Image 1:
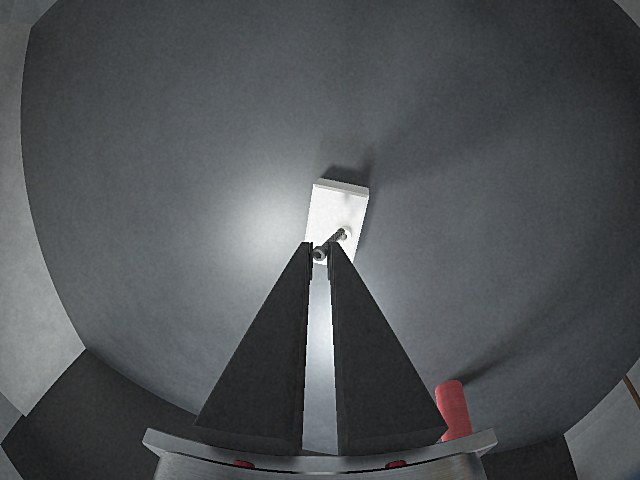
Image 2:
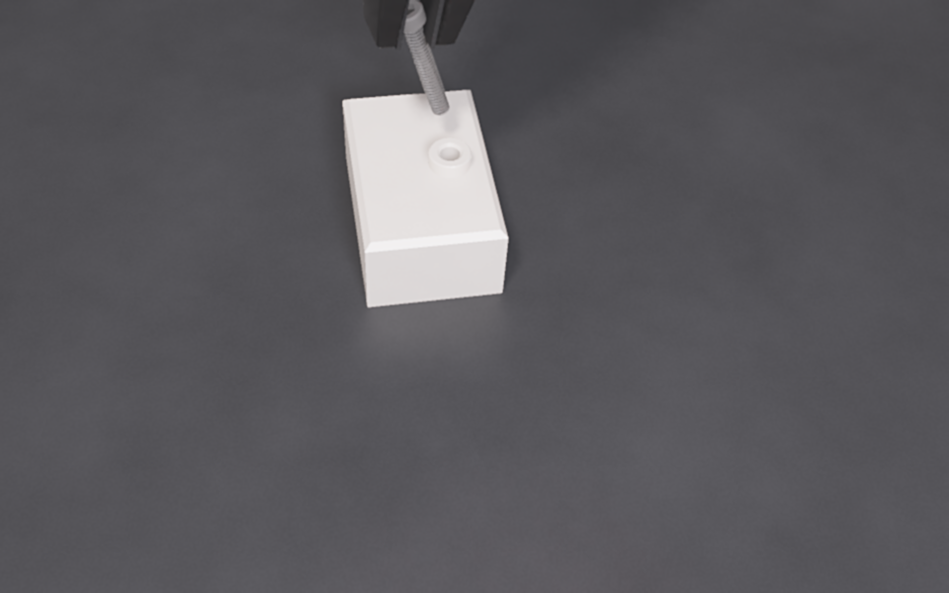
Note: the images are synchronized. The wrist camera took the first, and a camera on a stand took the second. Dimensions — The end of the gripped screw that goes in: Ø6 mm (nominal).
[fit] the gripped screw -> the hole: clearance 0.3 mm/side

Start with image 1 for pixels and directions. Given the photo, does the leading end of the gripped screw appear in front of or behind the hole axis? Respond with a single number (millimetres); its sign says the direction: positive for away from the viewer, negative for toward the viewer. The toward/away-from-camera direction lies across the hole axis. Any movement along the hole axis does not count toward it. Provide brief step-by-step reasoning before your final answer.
Image 1: leading end at (341, 231), hole at (343, 236)
Image 2: leading end at (440, 109), hole at (450, 152)
Let g be the gap along the axis, d the offset away from image 1's camera, and s the offset to the right in image 1
s ≈ -1.8 mm
In image 1 it looks -3.7 mm out along the axis: 0.4 g + 0.92 d + 0.01 s = -3.7
In image 2 it looks 13.3 mm out along the axis: 0.72 g - 0.68 d + 0.14 s = 13.3
Solving: g = 10.7 mm, d = -8.6 mm
So: -8.6
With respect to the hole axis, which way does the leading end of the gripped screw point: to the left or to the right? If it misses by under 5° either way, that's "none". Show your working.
Leading end at (341, 231)
30 mm back along its center line: (325, 247)
If it were straight, that would be at (337, 249)
The difference has a component of 12.5 px to the left
At about 1.57 px/mm, that's 12.5 / 1.57 = 8.0 mm
Its back end leans asin(8.0 / 30) = 15° that way, so its leading end points to the right
So: right
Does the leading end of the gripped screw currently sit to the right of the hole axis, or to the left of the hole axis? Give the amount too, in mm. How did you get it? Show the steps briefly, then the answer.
Leading end at (341, 231), hole at (343, 236)
Gap along the axis ≈ 10.6 mm
Pushed straight in, it lands at (342, 226)
Its miss has a component of 2.3 px to the left
Scale that way ≈ 1.27 px/mm
Offset = 2.3 / 1.27 = 1.8 mm
So: 1.8 mm left
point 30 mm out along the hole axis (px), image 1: (339, 254)
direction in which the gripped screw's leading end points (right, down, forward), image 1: [0.42, -0.37, 0.83]
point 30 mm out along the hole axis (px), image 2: (453, 78)
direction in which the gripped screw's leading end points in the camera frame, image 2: [0.21, 0.54, 0.82]
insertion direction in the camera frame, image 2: [-0.04, 0.62, 0.79]
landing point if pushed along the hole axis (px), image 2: (440, 133)
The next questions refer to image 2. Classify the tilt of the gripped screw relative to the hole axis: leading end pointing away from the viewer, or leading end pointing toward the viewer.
away
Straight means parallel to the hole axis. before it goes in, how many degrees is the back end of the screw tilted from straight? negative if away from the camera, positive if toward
+5°
